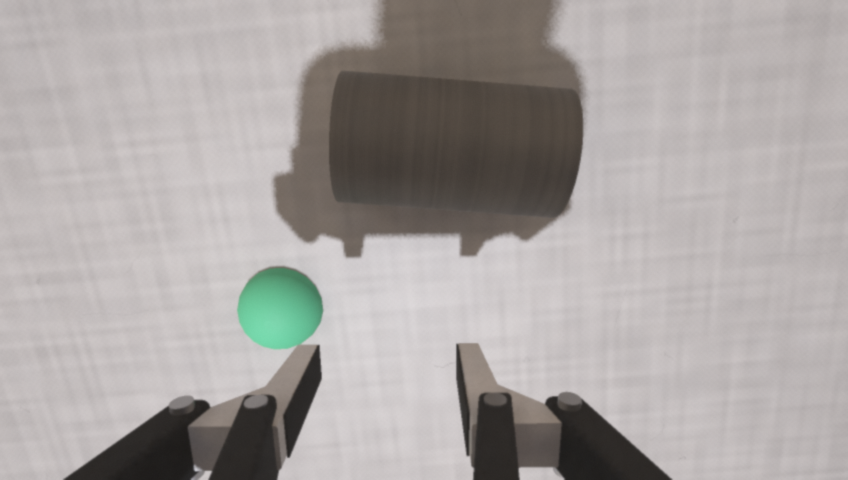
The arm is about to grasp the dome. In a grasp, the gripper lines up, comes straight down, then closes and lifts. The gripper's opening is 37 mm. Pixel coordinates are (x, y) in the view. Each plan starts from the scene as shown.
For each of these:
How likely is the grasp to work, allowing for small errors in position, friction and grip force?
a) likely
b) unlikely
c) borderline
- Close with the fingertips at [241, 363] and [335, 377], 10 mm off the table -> b
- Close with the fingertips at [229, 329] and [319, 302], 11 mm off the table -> c
